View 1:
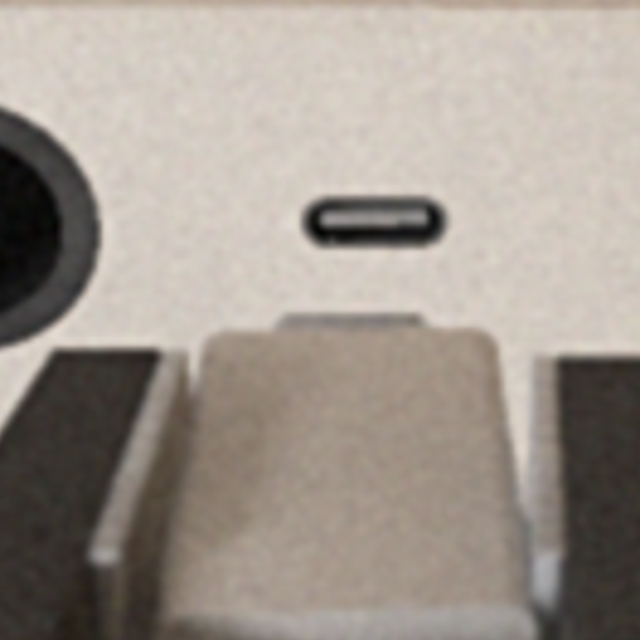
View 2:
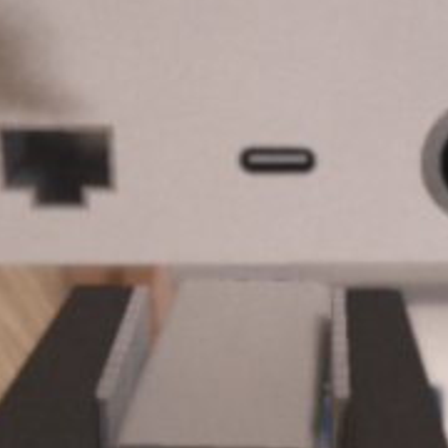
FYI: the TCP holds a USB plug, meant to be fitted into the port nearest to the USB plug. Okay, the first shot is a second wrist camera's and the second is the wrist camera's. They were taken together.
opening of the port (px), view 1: (374, 222)
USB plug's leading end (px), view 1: (351, 332)
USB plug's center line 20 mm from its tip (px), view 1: (350, 499)
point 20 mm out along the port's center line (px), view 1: (362, 340)
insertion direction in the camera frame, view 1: [-0.16, -0.32, 0.93]
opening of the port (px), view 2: (277, 160)
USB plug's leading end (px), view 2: (264, 279)
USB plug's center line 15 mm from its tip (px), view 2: (246, 349)
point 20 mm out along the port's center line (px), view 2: (267, 217)
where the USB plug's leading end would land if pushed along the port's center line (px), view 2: (279, 189)
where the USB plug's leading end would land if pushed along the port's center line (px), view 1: (370, 168)

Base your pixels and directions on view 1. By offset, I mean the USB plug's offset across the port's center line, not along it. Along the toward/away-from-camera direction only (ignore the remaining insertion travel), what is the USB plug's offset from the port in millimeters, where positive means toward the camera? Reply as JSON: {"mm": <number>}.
{"mm": 4}

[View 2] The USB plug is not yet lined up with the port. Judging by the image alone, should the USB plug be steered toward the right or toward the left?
Toward the left

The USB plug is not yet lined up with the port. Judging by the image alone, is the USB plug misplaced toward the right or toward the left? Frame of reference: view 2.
Toward the right

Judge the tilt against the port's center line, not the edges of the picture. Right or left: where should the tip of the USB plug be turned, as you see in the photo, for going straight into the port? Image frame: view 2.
left
